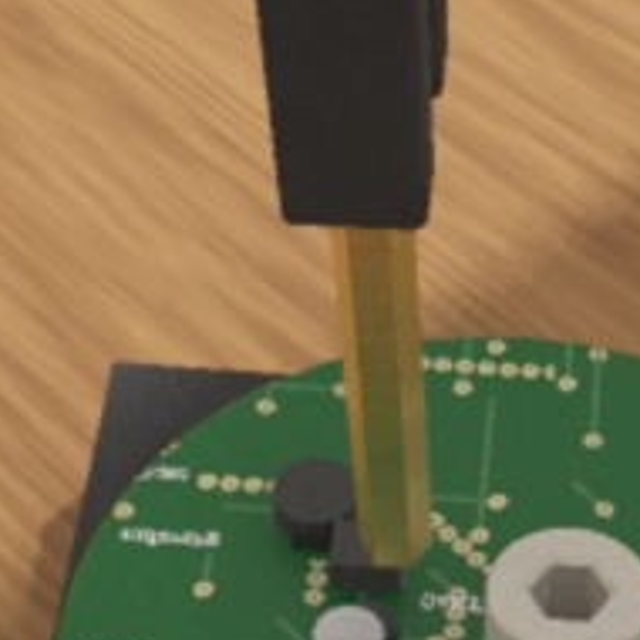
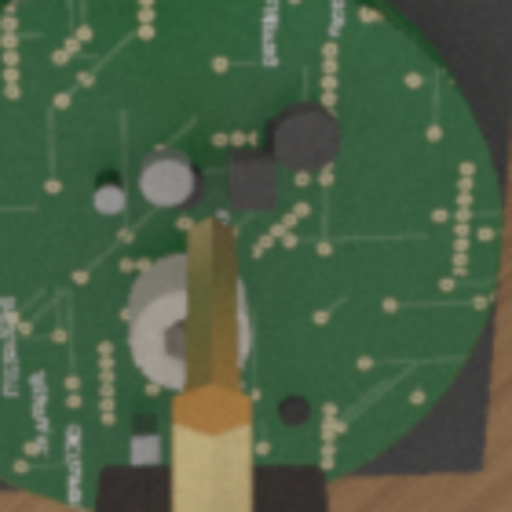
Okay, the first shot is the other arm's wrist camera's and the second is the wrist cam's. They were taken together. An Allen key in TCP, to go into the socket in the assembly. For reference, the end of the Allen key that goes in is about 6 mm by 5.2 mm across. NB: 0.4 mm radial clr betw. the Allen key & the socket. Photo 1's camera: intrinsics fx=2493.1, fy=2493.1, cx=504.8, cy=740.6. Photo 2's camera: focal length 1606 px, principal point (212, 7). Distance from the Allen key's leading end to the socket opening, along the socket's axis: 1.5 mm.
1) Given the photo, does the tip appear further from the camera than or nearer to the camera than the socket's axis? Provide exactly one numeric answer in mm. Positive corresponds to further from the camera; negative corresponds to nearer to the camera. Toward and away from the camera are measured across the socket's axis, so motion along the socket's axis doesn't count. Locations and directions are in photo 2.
-14.3
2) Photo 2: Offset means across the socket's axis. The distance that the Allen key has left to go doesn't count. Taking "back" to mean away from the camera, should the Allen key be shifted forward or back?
back
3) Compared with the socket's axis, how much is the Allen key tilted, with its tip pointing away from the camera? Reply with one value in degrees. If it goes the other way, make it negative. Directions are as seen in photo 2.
2
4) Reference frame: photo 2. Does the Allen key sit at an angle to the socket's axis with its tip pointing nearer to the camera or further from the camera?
Further
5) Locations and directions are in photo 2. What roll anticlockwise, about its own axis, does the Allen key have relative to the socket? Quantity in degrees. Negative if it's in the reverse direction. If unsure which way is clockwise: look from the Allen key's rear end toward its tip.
0
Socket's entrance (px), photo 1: (569, 588)
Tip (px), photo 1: (396, 543)
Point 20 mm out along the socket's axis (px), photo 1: (584, 421)
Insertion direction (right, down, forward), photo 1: [-0.03, 0.58, 0.81]
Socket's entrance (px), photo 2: (190, 342)
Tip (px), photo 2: (212, 239)
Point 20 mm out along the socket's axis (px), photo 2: (200, 455)
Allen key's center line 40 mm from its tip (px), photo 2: (212, 464)
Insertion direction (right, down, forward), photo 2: [-0.06, -0.39, 0.92]
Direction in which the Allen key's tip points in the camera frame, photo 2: [0.00, -0.35, 0.94]
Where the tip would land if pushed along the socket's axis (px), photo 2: (211, 232)
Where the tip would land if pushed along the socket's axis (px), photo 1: (396, 554)
